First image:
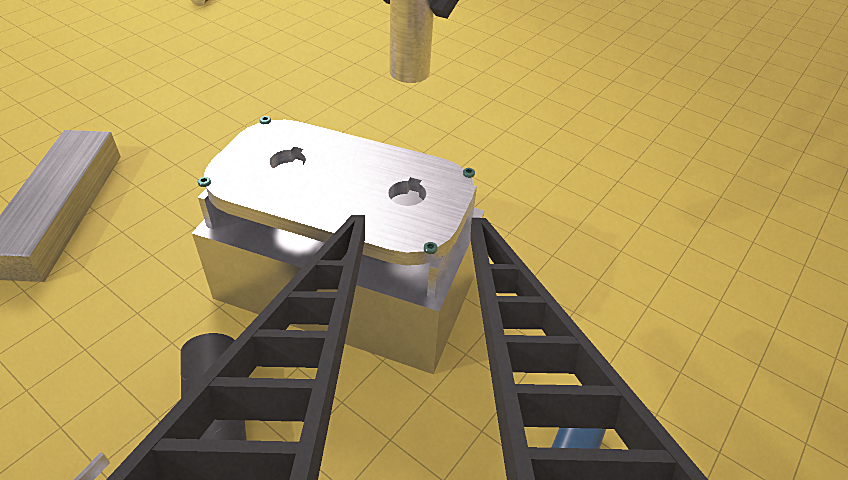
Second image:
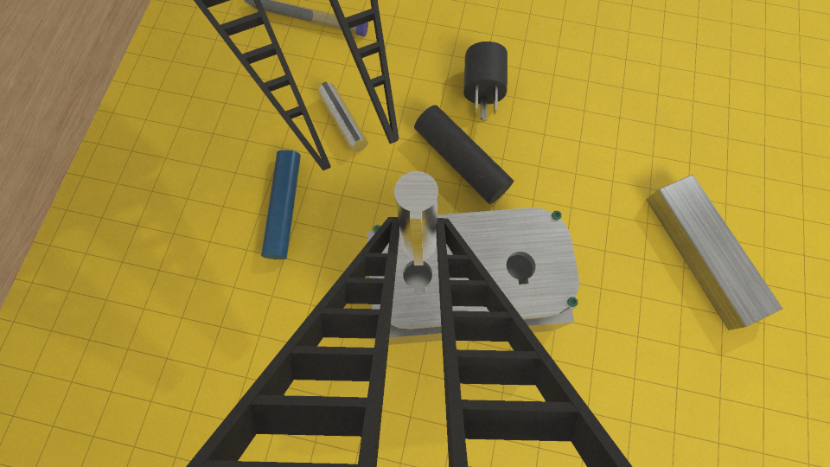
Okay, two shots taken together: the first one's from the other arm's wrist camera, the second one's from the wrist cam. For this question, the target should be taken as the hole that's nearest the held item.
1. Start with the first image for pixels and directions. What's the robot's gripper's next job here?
Turn the held item 6° counterclockwise, as seen from its top. Then push it straight in.
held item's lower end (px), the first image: (409, 71)
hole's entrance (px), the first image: (407, 193)
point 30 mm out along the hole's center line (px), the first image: (409, 127)
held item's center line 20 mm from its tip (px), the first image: (411, 12)
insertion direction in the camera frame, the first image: [-0.03, 0.71, 0.71]
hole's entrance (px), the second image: (417, 274)
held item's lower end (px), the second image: (419, 244)
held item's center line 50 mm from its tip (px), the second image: (416, 192)
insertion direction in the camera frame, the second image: [0.00, 0.31, 0.95]
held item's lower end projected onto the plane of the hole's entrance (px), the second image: (418, 273)
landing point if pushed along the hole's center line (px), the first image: (406, 193)
